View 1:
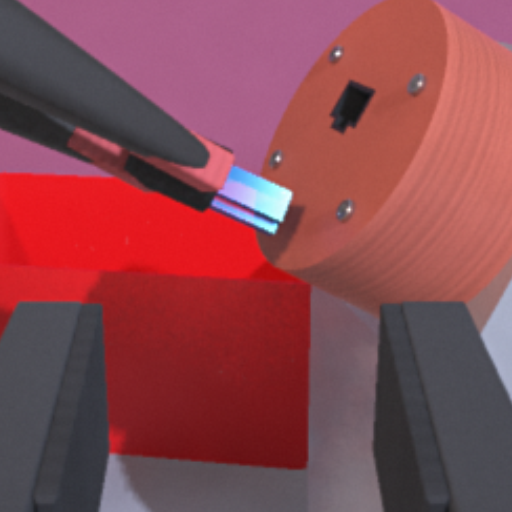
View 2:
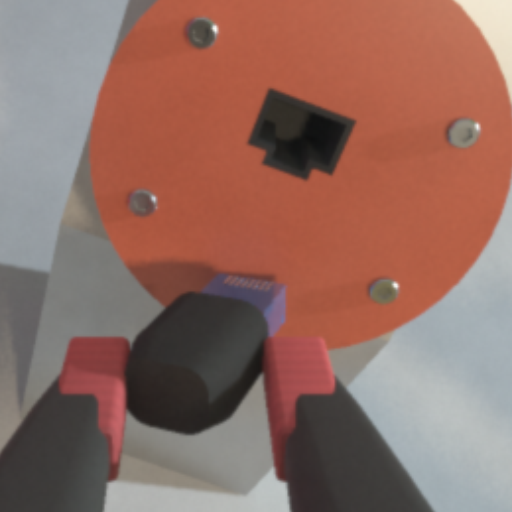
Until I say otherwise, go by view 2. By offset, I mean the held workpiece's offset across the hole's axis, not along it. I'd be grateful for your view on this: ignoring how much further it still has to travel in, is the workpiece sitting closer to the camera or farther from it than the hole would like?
farther
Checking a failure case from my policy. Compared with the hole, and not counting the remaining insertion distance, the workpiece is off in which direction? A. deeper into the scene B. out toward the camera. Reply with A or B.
A
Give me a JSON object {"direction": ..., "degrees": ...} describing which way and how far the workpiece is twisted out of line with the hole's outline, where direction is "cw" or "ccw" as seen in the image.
{"direction": "ccw", "degrees": 19.6}
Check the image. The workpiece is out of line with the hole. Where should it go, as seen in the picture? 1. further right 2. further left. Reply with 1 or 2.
1
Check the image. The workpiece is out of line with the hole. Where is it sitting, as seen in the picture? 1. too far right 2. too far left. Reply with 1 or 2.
2
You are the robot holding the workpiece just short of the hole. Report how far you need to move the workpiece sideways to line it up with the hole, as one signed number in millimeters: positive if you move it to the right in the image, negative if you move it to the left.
+7.9 mm
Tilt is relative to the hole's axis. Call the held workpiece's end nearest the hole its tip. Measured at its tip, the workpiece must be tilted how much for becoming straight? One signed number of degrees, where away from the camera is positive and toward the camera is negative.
-1.5°
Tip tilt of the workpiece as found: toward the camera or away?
As found, the tip is tilted 1.5° away from the camera.
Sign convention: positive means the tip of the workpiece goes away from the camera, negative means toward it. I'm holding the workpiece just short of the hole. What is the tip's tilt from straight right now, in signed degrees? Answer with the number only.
1.5
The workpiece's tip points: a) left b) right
b
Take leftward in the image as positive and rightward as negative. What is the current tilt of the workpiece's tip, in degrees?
-17.7°
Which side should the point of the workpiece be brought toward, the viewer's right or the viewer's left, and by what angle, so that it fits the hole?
The viewer's left, 17.7°
